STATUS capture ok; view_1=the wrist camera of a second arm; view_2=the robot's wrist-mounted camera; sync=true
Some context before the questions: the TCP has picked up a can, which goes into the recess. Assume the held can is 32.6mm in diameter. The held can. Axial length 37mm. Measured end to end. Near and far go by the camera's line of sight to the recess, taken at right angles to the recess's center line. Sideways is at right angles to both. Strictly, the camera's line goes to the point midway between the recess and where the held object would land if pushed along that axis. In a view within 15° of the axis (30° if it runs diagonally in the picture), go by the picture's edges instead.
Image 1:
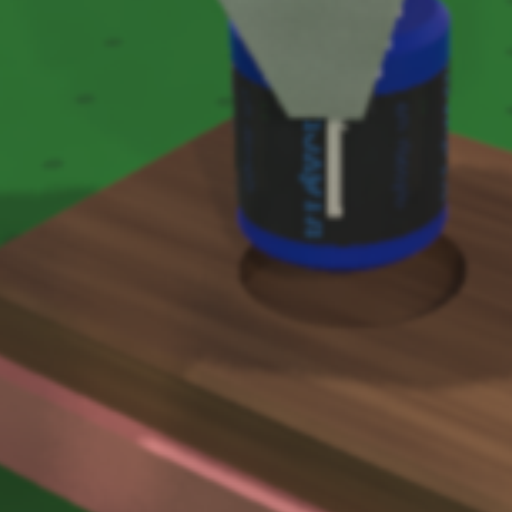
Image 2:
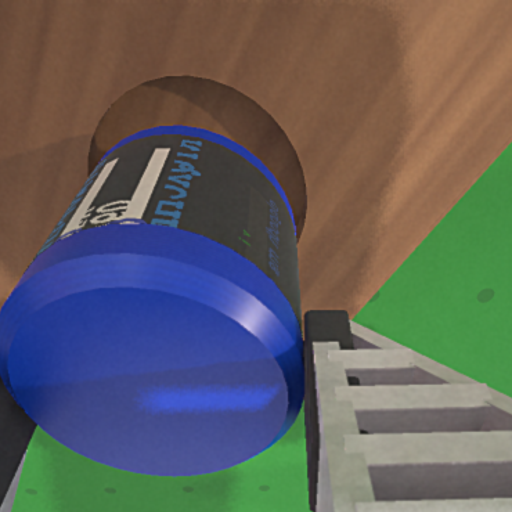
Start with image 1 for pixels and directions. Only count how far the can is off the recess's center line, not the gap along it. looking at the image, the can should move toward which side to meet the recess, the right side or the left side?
the right side

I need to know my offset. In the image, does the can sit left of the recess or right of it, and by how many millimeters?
Left of it, 1.7 mm
